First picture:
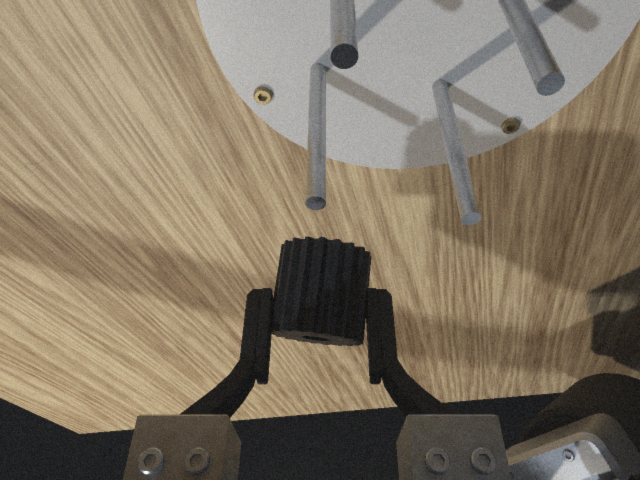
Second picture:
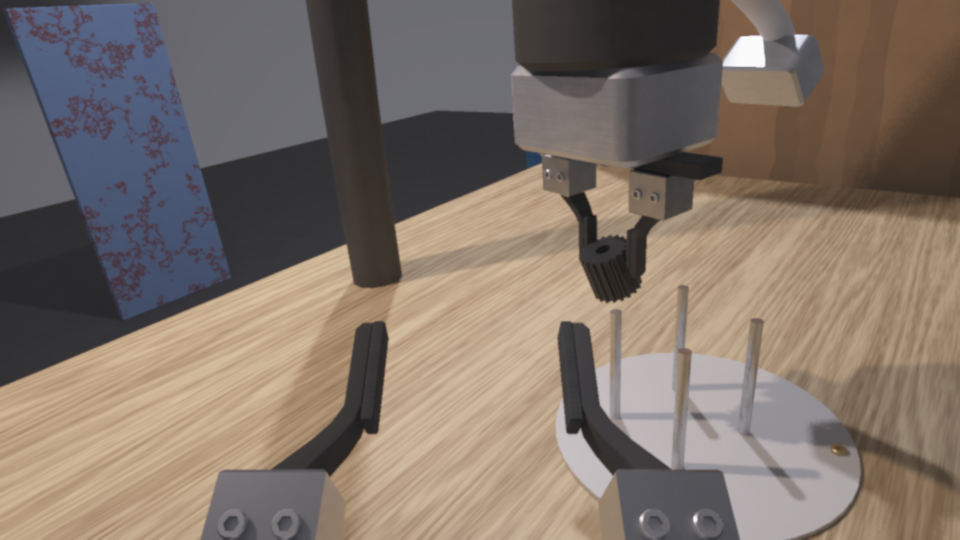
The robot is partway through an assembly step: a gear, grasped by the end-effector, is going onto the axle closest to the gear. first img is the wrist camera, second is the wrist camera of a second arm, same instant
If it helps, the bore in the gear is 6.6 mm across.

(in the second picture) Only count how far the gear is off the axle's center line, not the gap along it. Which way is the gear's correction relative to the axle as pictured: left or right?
Left
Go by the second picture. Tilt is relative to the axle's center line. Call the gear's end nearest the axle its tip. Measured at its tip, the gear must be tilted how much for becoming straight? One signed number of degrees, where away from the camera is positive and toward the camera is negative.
-10°
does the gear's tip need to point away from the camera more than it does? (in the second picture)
no
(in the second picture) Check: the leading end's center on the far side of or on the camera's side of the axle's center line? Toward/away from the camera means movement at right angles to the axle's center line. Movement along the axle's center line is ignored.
camera's side
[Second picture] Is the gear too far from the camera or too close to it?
Too close to the camera, by 3.3 mm.
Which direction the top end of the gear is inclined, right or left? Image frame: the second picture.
It is inclined to the left.
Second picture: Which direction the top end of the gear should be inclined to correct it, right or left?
It should be inclined to the right.
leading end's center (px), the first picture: [326, 251]
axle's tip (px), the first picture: [315, 203]
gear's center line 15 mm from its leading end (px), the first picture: [319, 311]
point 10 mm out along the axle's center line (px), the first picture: [315, 233]
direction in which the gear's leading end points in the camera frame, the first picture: [0.12, -0.95, 0.30]
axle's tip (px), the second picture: [615, 311]
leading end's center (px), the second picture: [617, 287]
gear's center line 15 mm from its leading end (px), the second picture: [607, 261]
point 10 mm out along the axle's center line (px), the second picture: [616, 292]
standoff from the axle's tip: 14.3 mm
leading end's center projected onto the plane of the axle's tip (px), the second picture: [617, 315]
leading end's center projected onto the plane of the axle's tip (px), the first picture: [326, 208]
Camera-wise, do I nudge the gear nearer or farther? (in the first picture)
nearer
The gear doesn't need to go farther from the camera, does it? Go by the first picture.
No, it doesn't.
